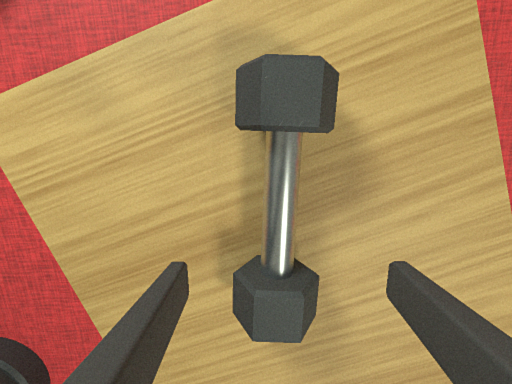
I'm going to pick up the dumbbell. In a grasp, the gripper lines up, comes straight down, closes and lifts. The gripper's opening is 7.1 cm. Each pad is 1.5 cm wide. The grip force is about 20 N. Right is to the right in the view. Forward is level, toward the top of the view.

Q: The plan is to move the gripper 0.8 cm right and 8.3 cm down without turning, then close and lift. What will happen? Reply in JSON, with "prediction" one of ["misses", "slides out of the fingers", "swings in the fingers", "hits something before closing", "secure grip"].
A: {"prediction": "slides out of the fingers"}
